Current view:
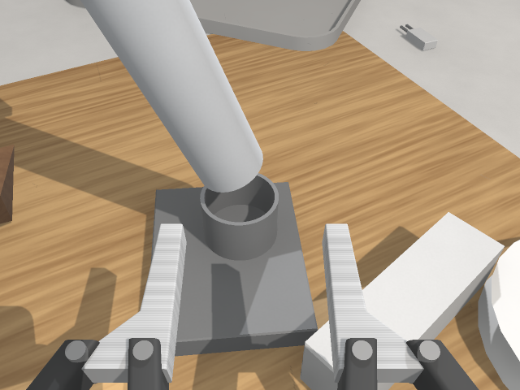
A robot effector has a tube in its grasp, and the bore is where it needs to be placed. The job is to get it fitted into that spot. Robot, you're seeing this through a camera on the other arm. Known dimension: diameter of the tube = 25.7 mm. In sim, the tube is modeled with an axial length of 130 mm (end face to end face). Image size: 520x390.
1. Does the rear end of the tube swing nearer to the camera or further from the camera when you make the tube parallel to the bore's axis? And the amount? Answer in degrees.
further, 8°

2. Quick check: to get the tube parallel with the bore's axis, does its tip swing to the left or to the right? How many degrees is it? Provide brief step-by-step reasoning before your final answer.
Tip at (231, 164)
50 mm back along its center line: (173, 64)
If it were straight, that would be at (226, 44)
The difference has a component of 52.4 px to the left
At about 3.25 px/mm, that's 52.4 / 3.25 = 16.1 mm
Its rear end leans asin(16.1 / 50) = 19° that way, so its tip points to the right
Final answer: left, 19°

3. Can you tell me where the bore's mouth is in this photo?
(239, 196)

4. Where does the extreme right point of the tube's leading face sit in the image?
(263, 156)

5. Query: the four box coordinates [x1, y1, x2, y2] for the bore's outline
[204, 172, 274, 222]

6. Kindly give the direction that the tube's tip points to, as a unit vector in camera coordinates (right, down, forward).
[0.31, 0.57, 0.76]

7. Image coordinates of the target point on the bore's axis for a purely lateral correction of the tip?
(238, 163)

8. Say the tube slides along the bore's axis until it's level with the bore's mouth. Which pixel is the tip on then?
(232, 197)
